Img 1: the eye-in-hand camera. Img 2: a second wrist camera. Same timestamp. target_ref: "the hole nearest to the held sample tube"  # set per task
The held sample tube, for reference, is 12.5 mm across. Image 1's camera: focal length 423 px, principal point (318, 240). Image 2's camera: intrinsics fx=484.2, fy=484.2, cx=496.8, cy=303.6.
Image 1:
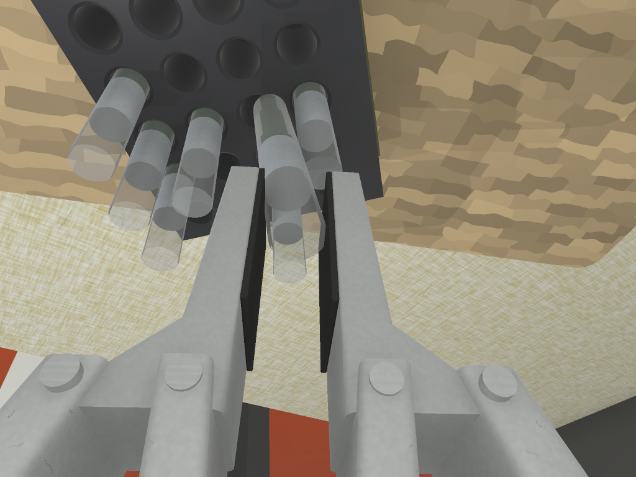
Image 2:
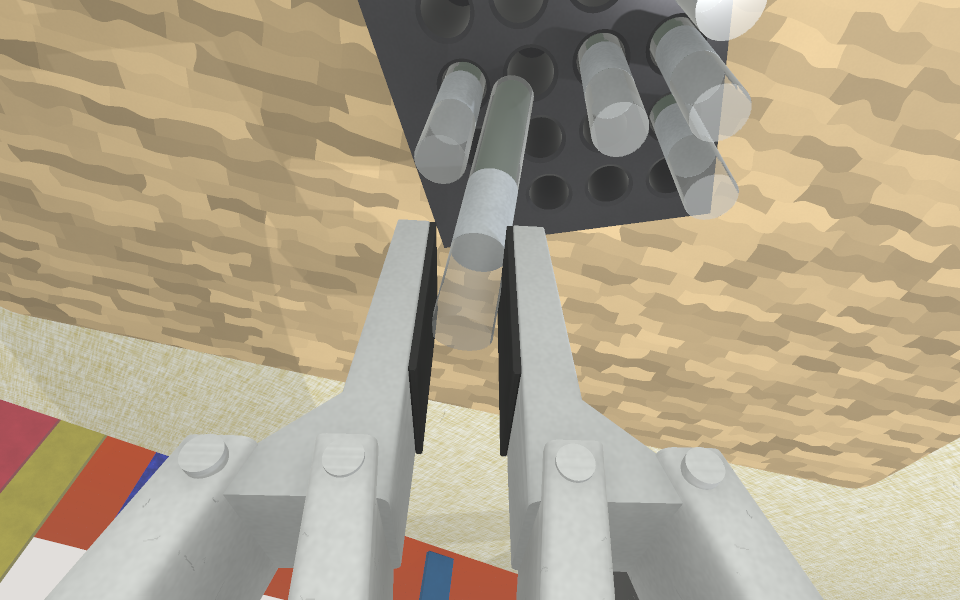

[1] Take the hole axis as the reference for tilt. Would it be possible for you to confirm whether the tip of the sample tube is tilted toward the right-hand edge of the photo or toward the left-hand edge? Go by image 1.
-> It is tilted toward the left-hand edge.

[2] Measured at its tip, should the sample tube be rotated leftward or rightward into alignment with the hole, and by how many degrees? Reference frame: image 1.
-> Rightward, 3°

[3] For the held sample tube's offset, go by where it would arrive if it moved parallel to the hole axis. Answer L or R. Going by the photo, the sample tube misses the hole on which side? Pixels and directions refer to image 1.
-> R

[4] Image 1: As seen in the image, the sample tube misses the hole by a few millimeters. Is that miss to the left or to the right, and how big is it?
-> To the right, 5 mm

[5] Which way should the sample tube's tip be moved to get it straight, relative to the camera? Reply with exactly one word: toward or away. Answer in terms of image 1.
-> toward

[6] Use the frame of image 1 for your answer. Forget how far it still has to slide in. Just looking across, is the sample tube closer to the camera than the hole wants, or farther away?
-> closer
